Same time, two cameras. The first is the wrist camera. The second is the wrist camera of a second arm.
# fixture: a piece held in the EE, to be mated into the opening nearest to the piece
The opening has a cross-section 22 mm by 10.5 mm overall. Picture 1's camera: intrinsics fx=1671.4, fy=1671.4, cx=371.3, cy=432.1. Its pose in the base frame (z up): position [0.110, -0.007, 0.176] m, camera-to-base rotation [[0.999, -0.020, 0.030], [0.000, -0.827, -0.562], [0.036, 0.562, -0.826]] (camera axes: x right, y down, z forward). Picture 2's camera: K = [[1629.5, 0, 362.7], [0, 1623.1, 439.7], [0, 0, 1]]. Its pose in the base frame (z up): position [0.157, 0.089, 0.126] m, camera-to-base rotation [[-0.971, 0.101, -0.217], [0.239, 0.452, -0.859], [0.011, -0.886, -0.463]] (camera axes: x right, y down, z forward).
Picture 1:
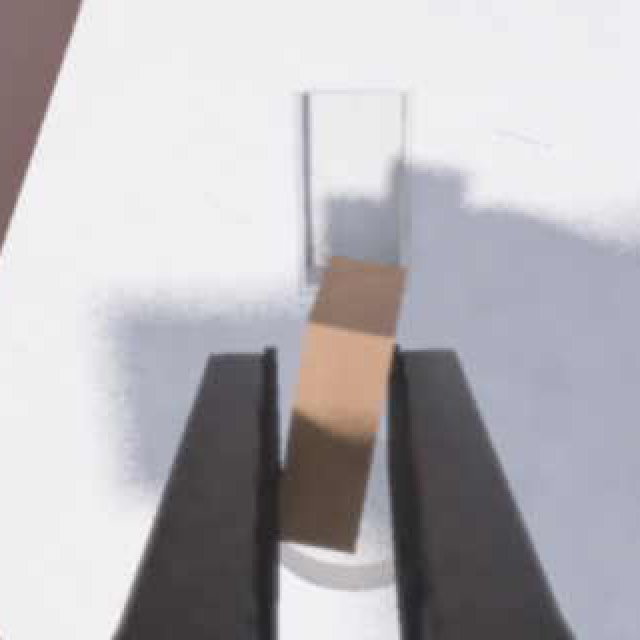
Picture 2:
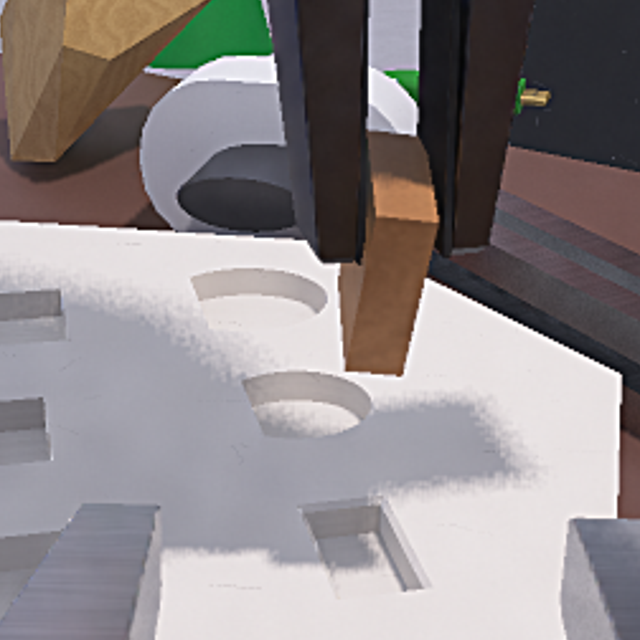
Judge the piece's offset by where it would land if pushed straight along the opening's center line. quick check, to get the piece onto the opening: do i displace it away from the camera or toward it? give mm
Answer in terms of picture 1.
toward the camera, 2 mm

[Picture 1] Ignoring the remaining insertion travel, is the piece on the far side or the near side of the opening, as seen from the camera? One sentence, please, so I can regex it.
It is on the far side.

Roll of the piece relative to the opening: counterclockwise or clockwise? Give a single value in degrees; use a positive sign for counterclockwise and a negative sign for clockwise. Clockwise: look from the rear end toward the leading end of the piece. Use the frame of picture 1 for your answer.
-9

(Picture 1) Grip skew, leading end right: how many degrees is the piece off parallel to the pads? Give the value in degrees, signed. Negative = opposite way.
6

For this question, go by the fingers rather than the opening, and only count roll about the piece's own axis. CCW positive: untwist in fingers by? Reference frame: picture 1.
+10°

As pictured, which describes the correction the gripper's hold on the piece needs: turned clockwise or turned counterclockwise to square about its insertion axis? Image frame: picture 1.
It needs to be turned counterclockwise.

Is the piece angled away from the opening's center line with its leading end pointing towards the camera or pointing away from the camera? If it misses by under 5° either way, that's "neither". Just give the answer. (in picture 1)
Away

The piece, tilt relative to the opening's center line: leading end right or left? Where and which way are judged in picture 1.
Right
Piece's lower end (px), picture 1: (352, 359)
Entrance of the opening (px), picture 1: (353, 195)
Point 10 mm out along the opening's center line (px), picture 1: (356, 240)
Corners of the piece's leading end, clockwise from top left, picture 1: (331, 254), (407, 268), (372, 459), (299, 446)
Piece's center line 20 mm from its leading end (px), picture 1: (332, 434)
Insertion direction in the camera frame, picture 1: [-0.04, -0.56, 0.83]
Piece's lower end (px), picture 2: (368, 326)
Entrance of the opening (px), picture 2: (362, 544)
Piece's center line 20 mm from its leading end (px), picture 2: (398, 185)
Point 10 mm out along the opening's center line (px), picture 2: (362, 476)
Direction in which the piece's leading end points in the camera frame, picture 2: [-0.17, 0.75, 0.64]
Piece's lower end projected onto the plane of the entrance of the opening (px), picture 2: (366, 537)
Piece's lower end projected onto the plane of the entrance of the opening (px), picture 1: (344, 211)

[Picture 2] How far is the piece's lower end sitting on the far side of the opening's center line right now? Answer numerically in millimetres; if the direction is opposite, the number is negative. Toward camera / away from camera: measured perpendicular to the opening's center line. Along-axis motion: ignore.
2

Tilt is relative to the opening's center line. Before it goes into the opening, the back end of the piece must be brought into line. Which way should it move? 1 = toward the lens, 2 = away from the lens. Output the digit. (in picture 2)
2

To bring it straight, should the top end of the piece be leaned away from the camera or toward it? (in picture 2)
Lean it 13 degrees away from the camera.
